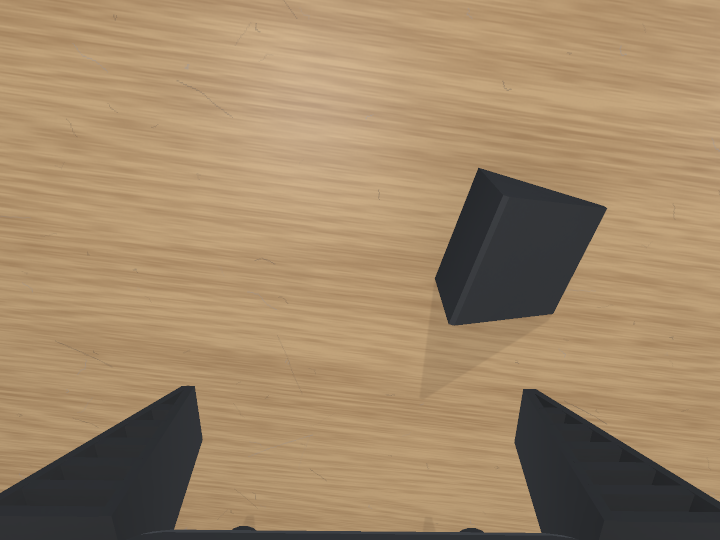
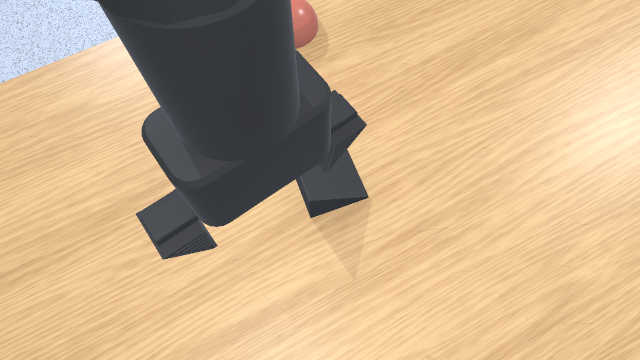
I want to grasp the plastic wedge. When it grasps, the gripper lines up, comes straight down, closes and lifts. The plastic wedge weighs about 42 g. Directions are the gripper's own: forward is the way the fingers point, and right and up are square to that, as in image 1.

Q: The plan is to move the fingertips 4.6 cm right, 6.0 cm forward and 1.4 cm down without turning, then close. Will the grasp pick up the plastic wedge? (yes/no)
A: no

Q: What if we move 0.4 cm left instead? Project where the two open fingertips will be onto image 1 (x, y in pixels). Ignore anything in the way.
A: (181, 413) and (501, 416)

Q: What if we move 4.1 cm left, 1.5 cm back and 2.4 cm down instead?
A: (19, 534) and (350, 537)
